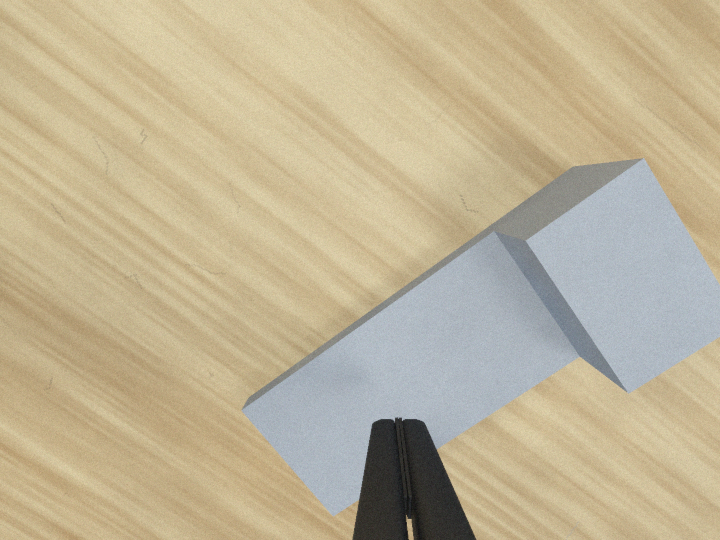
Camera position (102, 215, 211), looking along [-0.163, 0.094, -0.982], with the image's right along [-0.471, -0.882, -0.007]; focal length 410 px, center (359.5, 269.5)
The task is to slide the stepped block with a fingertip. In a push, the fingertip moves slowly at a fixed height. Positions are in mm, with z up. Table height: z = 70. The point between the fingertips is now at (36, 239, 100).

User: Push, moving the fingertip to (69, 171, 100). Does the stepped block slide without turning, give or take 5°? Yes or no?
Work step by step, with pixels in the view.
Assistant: The push goes from (398, 427) to (565, 220).
In the view, it goes mostly up.
The center of mass is at (505, 321). Projected to the push's height, it's at (527, 341).
The push's line passes left of the center of mass.
Pushing up, left of the center of mass, turns it clockwise.
Answer: No

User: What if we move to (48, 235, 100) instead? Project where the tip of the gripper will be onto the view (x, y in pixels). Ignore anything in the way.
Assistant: (389, 387)

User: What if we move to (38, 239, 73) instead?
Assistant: (389, 380)

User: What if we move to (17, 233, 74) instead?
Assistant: (428, 420)

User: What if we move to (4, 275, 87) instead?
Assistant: (342, 523)
